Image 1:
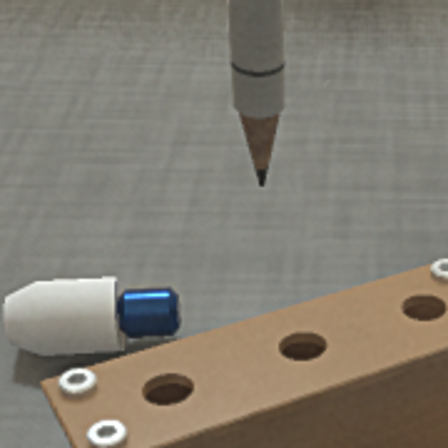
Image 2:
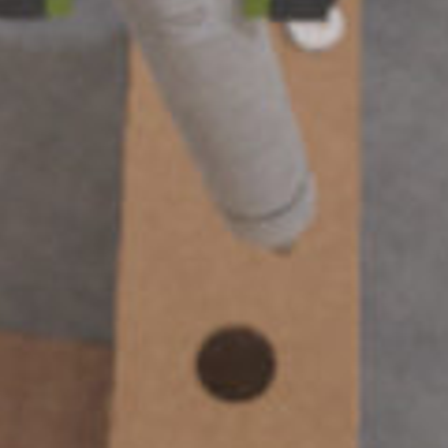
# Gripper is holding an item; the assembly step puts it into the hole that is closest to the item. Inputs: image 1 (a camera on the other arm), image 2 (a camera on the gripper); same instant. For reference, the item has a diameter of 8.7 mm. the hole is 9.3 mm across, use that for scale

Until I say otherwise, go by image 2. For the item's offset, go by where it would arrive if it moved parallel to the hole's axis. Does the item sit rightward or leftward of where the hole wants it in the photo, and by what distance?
Rightward, 5 mm

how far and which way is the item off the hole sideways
5 mm right

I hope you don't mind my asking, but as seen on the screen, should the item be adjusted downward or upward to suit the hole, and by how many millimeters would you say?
Downward, 3 mm

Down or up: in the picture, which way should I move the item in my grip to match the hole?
down

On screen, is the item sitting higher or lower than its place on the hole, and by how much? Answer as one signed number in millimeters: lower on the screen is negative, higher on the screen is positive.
+3 mm

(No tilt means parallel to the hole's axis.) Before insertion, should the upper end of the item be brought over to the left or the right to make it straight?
right

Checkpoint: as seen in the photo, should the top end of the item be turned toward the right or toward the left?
right
